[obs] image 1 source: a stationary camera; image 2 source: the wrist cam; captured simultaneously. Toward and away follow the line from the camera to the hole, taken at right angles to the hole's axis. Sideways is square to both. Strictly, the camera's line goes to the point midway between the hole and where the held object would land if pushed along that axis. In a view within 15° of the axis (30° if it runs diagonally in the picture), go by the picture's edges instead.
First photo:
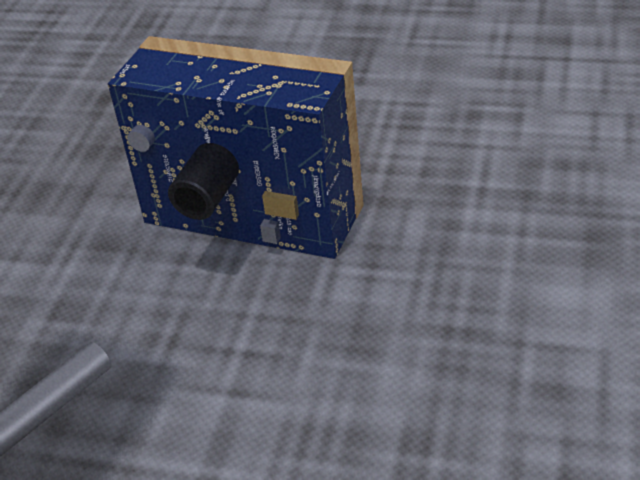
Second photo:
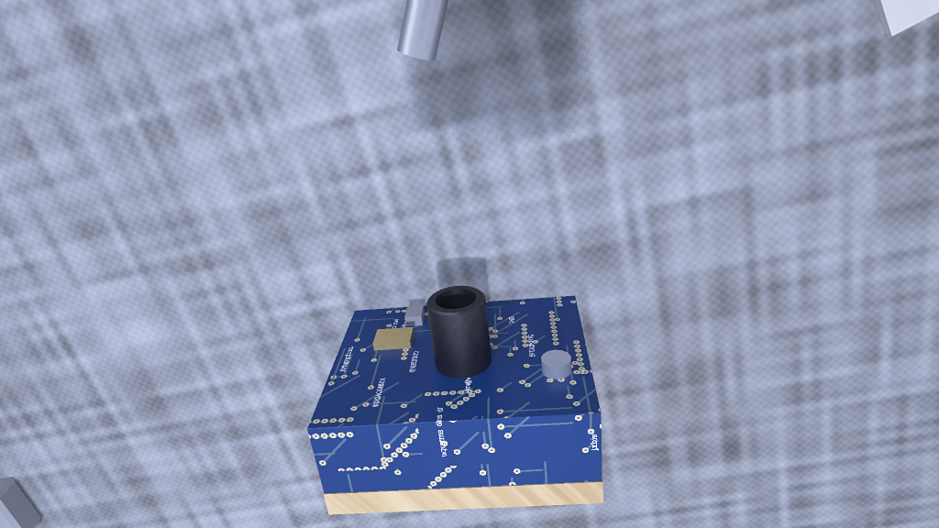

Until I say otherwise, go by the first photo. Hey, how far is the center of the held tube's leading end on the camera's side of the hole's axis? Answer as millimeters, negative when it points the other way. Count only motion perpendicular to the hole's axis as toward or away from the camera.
-1.1
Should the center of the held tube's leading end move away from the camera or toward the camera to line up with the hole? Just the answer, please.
Toward
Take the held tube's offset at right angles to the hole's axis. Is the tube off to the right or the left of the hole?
It's off to the right.
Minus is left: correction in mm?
-2.9 mm
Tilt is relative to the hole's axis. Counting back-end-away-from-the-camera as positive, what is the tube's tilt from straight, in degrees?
11 degrees
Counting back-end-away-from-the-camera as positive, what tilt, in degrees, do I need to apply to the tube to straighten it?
-11 degrees
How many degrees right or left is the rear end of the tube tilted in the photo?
17° left.
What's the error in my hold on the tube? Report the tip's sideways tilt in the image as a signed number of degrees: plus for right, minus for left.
17°
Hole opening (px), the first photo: (189, 201)
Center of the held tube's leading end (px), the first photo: (100, 355)
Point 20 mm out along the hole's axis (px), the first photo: (149, 259)
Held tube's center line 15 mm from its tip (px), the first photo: (40, 402)
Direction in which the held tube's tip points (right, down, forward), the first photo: [0.65, -0.54, 0.53]
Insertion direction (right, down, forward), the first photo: [0.35, -0.65, 0.68]
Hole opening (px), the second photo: (455, 298)
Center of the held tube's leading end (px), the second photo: (416, 54)
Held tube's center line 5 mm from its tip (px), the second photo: (422, 23)
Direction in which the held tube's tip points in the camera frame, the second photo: [-0.25, 0.87, 0.44]
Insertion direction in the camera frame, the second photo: [0.10, 0.90, 0.43]
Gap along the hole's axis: 45.6 mm
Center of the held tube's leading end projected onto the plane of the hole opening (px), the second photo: (447, 293)
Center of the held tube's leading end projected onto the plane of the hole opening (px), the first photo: (198, 211)
